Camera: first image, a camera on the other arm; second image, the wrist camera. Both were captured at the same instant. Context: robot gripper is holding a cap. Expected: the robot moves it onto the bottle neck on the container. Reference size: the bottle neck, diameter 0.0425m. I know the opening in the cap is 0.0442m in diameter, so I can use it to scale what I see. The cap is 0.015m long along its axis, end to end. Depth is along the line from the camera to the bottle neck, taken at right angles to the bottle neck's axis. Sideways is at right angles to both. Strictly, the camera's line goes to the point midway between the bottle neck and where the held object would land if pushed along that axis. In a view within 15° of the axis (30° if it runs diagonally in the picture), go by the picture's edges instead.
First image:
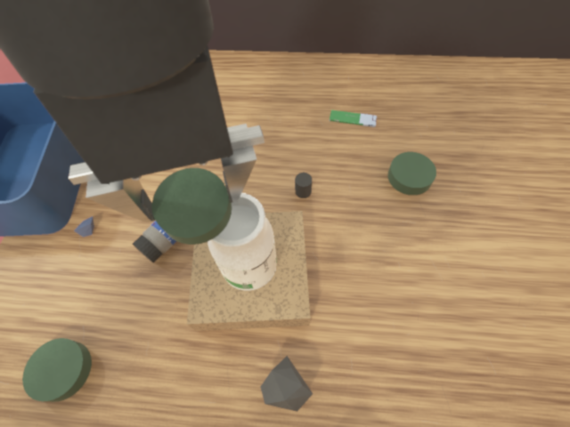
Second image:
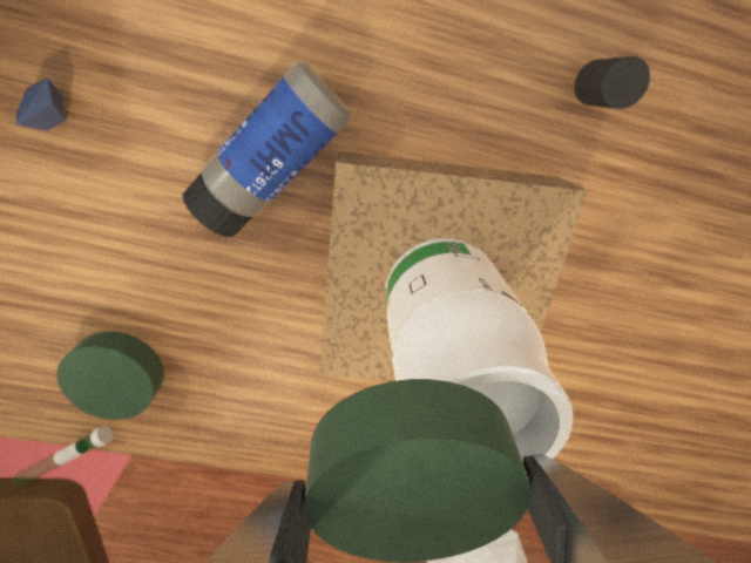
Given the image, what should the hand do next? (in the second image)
Tilt the cap's tail end 8° toward the camera, pivoting on its leading end. Shift the cap 22 mm right and 11 mm away from the camera. Then slide it straight on.
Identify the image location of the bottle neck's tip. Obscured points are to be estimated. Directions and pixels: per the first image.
(234, 217)
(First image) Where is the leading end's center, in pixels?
(196, 210)
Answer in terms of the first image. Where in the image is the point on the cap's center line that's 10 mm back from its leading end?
(192, 204)
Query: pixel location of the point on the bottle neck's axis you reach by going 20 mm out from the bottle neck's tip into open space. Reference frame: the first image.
(229, 202)
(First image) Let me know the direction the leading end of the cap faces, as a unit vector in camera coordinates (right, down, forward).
[0.00, 0.36, 0.93]
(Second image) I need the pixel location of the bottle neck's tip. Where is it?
(494, 432)
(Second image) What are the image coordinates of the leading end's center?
(410, 447)
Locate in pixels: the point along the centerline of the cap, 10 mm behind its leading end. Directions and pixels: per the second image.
(415, 487)
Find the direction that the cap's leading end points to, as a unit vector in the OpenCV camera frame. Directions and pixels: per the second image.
[-0.04, -0.55, 0.83]
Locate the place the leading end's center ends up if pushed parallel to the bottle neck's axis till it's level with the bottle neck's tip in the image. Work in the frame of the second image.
(406, 420)
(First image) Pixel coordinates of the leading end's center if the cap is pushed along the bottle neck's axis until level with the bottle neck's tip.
(199, 216)
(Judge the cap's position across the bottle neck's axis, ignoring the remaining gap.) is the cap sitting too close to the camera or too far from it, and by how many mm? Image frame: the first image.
too far from the camera, 11 mm
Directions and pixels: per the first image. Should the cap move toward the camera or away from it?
toward
